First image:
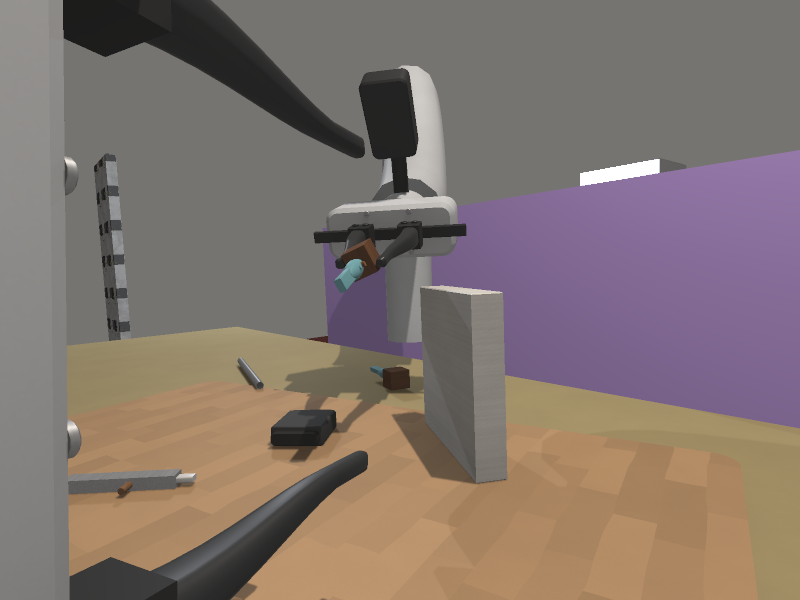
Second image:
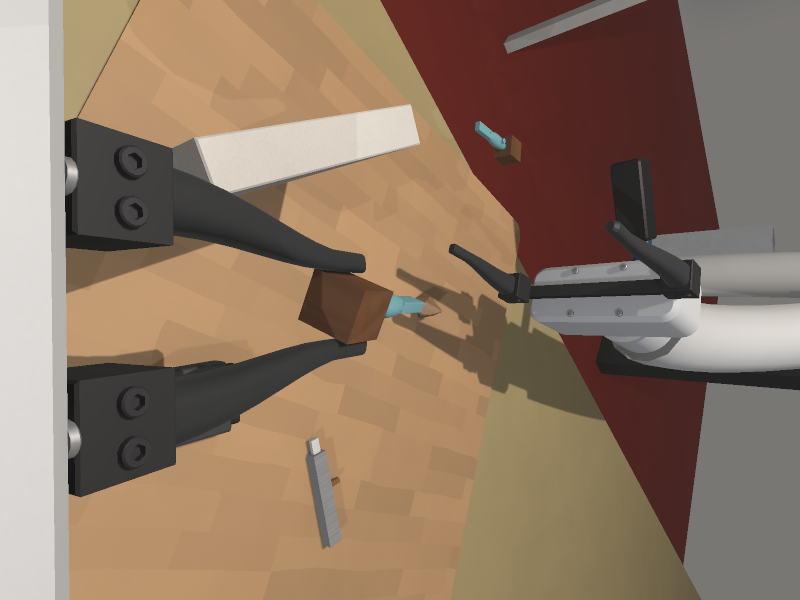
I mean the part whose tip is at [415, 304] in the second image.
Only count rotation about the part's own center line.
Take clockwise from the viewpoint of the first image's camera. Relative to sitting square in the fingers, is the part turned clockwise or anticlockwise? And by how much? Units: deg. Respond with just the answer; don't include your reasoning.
23° anticlockwise
